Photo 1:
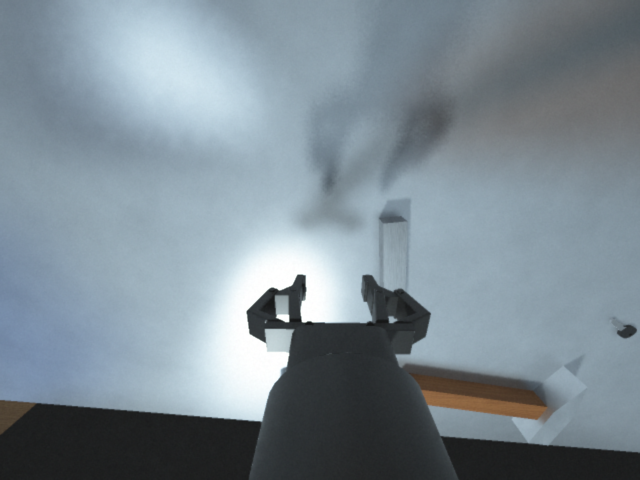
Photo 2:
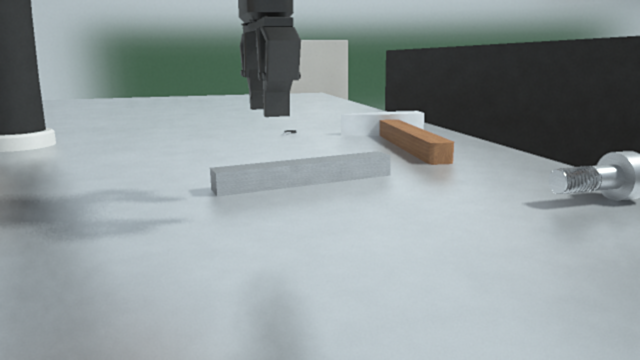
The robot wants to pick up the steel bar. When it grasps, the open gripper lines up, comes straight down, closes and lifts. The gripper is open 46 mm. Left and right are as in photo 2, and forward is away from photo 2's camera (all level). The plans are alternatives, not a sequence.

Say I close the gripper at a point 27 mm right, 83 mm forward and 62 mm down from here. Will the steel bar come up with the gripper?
Yes

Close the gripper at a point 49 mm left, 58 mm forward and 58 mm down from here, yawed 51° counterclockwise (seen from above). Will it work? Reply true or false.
false

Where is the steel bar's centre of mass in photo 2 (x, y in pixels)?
(304, 171)

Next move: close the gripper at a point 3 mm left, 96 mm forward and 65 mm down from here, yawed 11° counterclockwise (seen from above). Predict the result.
A finger hits the steel bar on the way in.

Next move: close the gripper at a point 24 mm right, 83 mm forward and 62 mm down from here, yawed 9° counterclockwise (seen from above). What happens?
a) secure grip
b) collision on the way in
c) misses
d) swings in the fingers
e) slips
a
